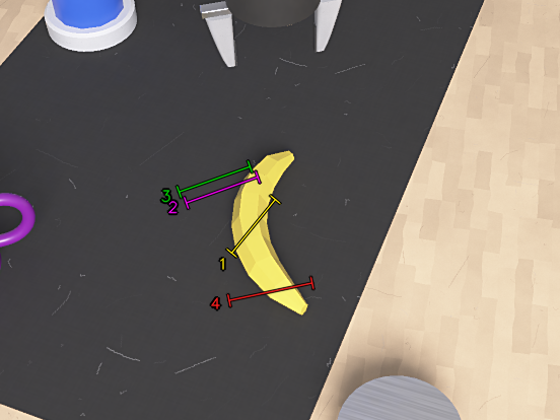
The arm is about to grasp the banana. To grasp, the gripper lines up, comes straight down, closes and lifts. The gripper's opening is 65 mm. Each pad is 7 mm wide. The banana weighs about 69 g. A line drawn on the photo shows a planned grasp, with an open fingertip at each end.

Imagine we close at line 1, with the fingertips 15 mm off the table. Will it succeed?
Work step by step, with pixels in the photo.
Open fingertips: (231, 252) and (275, 199)
Way in: clear.
The fingers overlap it by 10 mm from their tips.
They meet a corner or a slope.
That's too steep for friction to hold.
Answer: No.
